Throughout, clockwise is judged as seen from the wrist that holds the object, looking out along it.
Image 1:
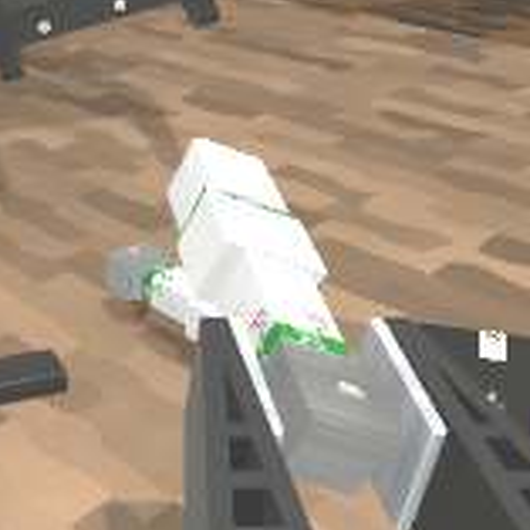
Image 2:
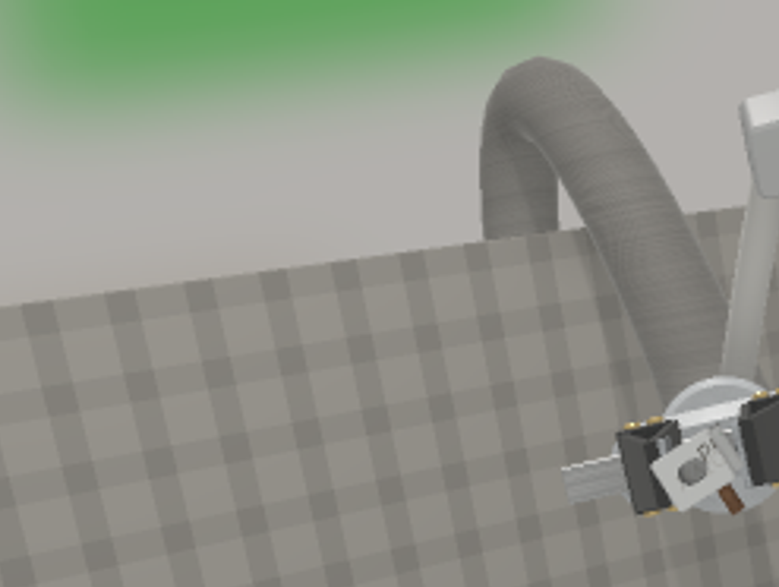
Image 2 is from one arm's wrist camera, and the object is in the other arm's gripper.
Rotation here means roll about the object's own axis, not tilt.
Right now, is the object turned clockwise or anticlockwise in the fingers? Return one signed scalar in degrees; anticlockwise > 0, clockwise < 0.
-20
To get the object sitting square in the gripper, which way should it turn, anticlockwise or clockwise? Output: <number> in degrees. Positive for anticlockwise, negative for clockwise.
20
